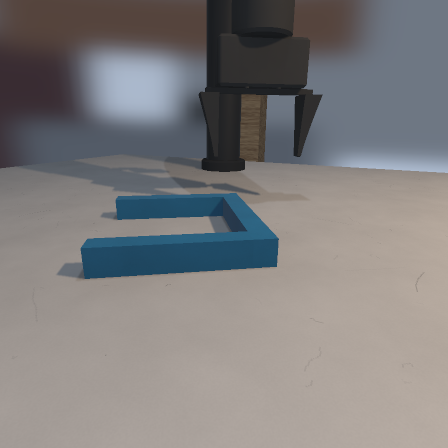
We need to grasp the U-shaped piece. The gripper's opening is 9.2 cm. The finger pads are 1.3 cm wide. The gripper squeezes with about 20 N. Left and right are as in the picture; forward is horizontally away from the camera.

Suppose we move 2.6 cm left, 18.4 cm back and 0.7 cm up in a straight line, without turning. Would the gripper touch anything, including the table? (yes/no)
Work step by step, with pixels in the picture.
Path of the gripper's tip: [257, 156] to [244, 175]
Height above the table: 5.3 cm to 6.0 cm
Nothing is in the way.
Answer: no
